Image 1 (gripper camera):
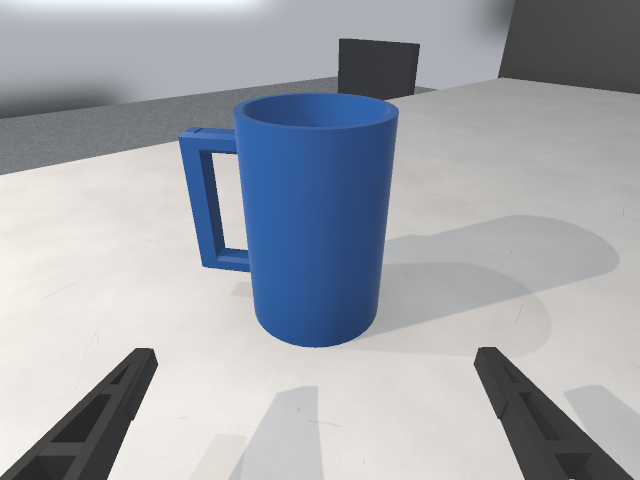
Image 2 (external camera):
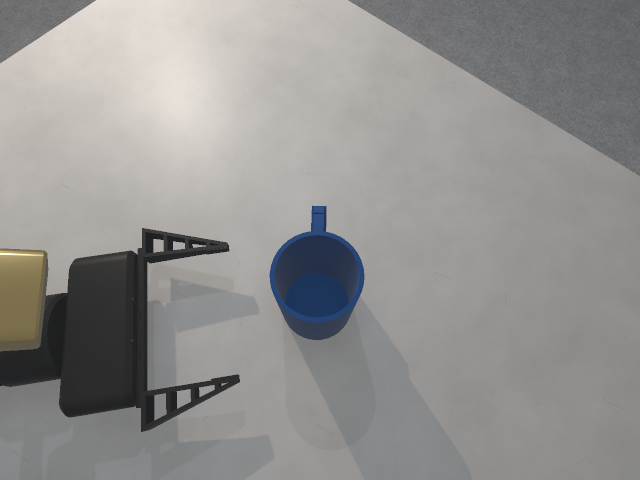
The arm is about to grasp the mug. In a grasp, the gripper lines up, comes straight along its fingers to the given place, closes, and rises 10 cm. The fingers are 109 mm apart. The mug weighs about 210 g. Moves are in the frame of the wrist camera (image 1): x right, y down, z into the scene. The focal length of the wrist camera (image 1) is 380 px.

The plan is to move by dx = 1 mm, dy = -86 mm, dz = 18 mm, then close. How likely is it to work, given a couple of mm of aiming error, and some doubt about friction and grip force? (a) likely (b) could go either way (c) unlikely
a
